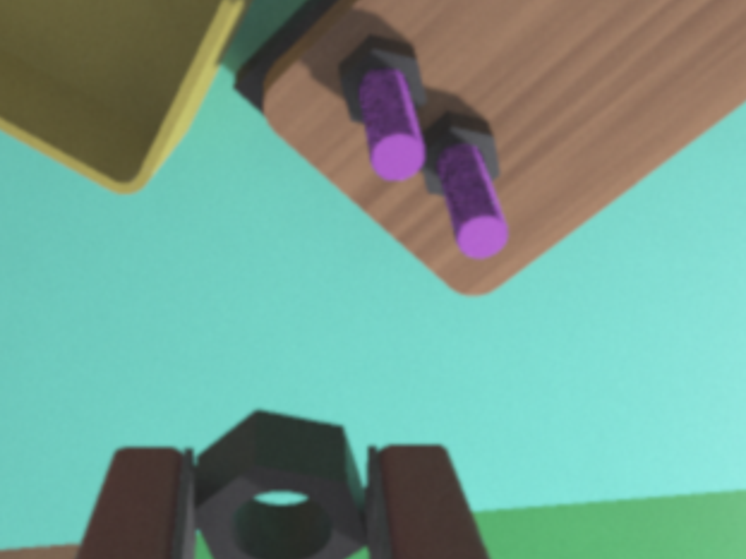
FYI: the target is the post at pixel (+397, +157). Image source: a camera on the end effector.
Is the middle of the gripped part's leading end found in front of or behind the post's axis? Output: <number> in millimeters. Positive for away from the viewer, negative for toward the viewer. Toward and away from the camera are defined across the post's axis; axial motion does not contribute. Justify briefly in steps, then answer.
Leading end at (281, 469), post at (397, 157)
Gap along the axis ≈ 89.0 mm
Pushed straight on, it lands at (277, 112)
Its miss has a component of 60.8 px toward the viewer
Scale that way ≈ 5.11 px/mm
Offset = 60.8 / 5.11 = 11.9 mm
Answer: -11.9
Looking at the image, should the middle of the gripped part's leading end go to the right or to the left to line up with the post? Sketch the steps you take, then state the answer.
Leading end at (281, 469), post at (397, 157)
Gap along the axis ≈ 89.0 mm
Pushed straight on, it lands at (277, 112)
Its miss has a component of 114.2 px to the left
Scale that way ≈ 5.63 px/mm
Offset = 114.2 / 5.63 = 20.3 mm
Answer: Right
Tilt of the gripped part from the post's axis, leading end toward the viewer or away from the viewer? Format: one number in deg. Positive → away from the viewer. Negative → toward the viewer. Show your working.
Leading end at (281, 469)
10 mm back along its center line: (280, 540)
If it were straight, that would be at (281, 540)
The difference has a component of 0.0 px away from the viewer
At about 6.92 px/mm, that's 0.0 / 6.92 = 0.0 mm
Its tail end leans asin(0.0 / 10) = 0° that way
Answer: 0
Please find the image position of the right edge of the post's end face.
(423, 154)
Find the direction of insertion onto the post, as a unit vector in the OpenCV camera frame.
[0.00, -0.60, 0.80]
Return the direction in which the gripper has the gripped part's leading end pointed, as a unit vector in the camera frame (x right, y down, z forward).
[0.01, -0.60, 0.80]
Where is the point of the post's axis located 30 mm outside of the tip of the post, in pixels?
(416, 245)
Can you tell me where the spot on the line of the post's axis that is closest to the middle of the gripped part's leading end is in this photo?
(475, 526)
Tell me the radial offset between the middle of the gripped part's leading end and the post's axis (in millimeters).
23.5
